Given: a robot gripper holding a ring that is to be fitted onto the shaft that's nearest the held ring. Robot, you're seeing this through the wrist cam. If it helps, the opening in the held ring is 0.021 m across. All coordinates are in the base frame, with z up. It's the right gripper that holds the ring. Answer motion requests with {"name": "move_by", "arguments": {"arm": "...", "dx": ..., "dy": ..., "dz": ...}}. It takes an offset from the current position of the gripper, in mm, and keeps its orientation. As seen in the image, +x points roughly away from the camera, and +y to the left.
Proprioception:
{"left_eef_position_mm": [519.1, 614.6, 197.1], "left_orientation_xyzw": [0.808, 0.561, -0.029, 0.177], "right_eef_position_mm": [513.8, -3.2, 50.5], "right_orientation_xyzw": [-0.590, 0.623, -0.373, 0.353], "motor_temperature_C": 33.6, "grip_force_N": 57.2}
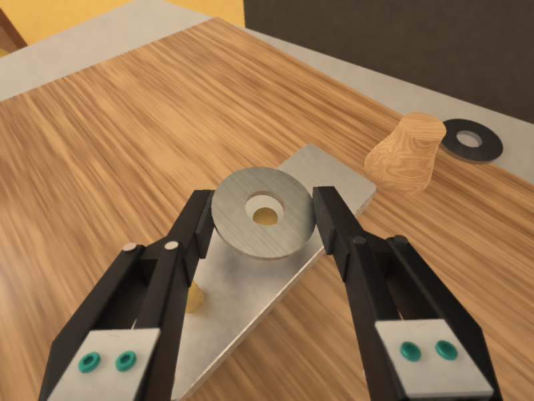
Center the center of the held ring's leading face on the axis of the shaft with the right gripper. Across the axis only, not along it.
{"name": "move_by", "arguments": {"arm": "right", "dx": 3.9, "dy": -0.6, "dz": 0.0}}

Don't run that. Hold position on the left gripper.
{"name": "move_by", "arguments": {"arm": "left", "dx": 0.0, "dy": 0.0, "dz": 0.0}}
